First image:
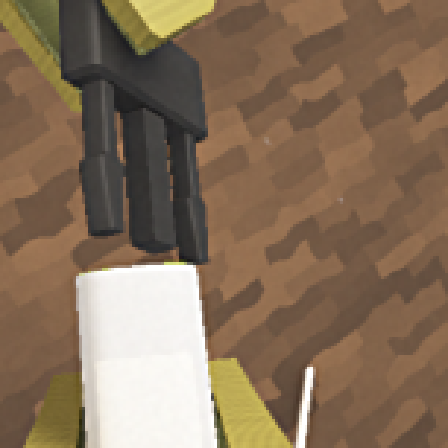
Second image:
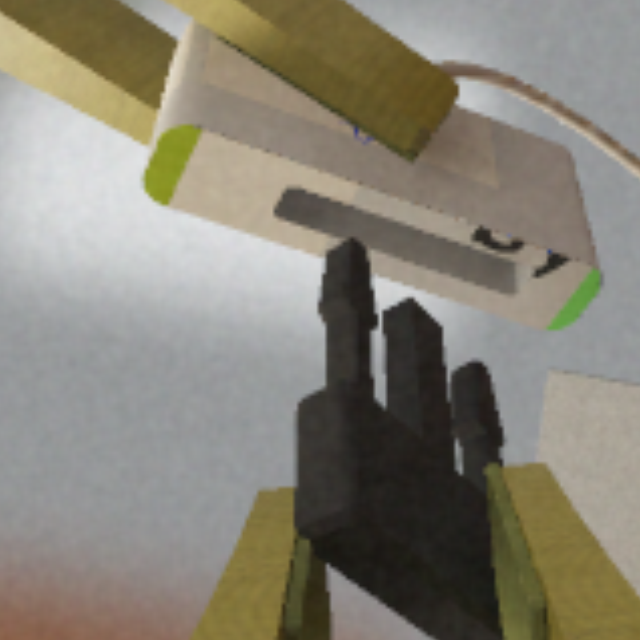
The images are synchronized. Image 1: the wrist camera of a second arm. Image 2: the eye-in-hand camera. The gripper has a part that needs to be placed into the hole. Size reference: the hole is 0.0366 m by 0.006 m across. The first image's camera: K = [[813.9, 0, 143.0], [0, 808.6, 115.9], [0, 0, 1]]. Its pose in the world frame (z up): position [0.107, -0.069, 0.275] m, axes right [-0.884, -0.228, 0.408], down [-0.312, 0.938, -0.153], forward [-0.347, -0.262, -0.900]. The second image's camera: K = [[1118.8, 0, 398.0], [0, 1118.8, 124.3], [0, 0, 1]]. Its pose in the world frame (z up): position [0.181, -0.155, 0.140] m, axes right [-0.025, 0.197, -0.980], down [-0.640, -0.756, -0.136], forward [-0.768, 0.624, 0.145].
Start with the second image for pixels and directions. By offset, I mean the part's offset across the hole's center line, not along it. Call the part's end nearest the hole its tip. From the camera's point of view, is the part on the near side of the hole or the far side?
The far side.
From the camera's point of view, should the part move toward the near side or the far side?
Toward the near side.
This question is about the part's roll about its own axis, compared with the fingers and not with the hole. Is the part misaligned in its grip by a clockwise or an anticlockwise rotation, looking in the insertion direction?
Anticlockwise
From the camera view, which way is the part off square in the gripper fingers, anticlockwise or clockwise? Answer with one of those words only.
anticlockwise
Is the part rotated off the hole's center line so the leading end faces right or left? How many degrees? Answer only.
2° left
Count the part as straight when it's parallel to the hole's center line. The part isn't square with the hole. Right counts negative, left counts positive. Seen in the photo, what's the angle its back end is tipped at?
-2°
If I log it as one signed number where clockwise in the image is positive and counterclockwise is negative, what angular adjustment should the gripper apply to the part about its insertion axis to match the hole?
-30°
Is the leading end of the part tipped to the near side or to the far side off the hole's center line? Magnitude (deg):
2° to the near side
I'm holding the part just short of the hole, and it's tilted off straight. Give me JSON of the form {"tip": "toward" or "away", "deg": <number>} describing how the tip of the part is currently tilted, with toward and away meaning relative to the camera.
{"tip": "toward", "deg": 2}
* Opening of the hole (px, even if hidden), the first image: (138, 310)
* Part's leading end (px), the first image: (153, 249)
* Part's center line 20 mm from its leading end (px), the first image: (143, 133)
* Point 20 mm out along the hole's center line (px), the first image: (127, 184)
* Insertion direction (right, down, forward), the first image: [0.09, 0.93, -0.36]
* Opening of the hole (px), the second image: (406, 243)
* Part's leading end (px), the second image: (411, 315)
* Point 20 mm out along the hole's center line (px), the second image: (411, 356)
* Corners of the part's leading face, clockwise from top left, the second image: (323, 252), (353, 236), (491, 372), (463, 385)
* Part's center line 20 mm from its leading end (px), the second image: (422, 445)
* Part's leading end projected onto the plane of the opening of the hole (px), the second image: (409, 264)
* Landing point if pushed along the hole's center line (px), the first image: (159, 310)
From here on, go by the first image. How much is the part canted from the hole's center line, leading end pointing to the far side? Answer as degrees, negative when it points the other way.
-2
